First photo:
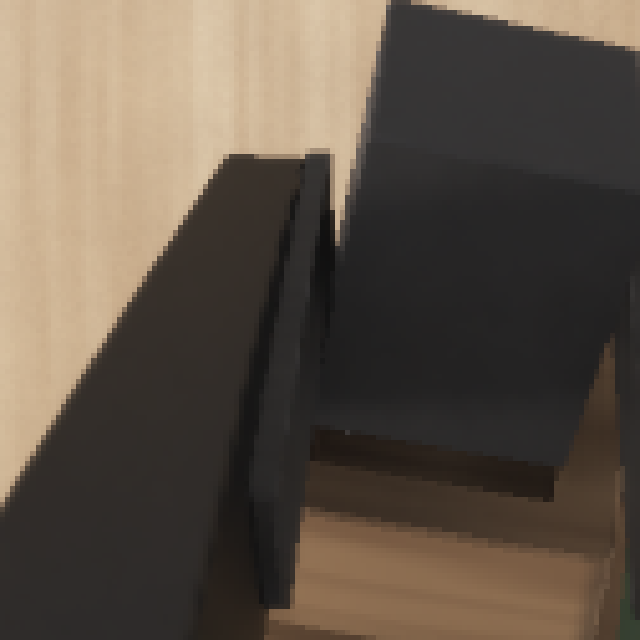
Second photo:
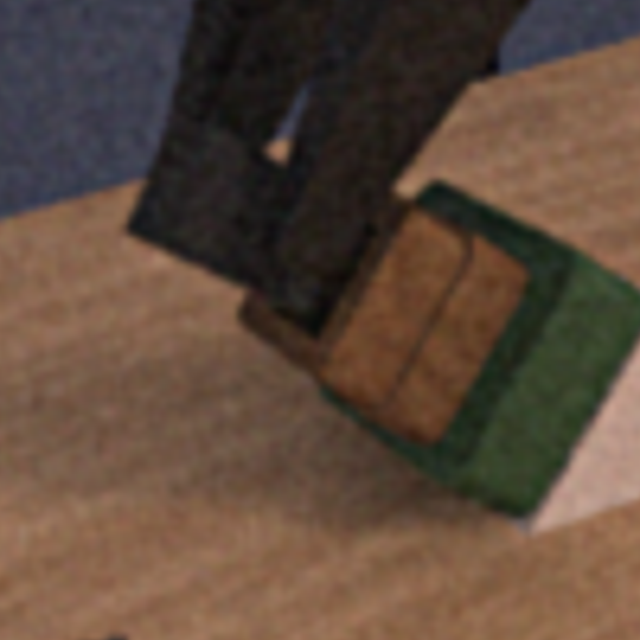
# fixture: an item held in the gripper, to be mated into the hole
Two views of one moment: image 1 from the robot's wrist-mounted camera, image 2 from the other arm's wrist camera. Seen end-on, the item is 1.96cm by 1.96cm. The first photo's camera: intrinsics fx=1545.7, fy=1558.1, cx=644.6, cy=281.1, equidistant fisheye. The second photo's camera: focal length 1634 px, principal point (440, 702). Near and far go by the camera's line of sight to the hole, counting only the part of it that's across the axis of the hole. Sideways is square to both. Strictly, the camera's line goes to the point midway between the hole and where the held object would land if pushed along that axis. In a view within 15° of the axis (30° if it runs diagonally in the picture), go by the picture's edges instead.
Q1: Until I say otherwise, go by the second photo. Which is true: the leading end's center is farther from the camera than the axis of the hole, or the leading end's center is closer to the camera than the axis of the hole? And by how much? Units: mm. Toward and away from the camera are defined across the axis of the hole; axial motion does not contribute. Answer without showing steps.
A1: 0 mm
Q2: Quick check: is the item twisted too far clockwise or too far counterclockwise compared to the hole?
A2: counterclockwise
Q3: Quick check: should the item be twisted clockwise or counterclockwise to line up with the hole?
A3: clockwise
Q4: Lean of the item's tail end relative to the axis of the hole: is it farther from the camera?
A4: yes
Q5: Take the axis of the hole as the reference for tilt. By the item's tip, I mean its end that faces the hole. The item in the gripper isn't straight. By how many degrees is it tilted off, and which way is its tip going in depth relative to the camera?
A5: 7°, tip toward the camera
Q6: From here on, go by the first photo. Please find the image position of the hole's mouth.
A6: (440, 389)
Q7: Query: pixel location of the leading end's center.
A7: (440, 364)
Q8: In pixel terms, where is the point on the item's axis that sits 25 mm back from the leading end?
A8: (512, 101)
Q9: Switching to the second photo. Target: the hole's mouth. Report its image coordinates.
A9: (316, 266)
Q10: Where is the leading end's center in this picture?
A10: (303, 251)
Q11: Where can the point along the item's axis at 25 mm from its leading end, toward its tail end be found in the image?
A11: (175, 184)
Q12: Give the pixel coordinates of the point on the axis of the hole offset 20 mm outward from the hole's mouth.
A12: (225, 215)
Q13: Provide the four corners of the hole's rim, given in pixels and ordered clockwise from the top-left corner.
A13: (316, 193), (379, 229), (317, 343), (258, 302)
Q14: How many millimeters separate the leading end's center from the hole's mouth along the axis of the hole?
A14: 4 mm
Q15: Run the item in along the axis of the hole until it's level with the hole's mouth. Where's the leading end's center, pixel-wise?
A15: (320, 260)
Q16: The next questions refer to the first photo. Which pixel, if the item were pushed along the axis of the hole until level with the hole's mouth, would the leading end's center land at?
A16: (437, 399)
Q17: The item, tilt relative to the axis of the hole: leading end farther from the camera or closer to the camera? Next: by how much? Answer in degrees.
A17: closer, 1°
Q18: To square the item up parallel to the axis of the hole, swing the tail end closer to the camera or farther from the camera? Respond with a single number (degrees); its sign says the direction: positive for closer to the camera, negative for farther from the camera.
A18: 1
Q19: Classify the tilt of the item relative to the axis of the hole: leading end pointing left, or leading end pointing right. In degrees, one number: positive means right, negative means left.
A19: -7
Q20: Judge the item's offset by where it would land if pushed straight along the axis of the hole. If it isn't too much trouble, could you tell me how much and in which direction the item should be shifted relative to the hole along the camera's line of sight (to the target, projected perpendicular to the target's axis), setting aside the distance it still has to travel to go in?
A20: 1 mm away from the camera
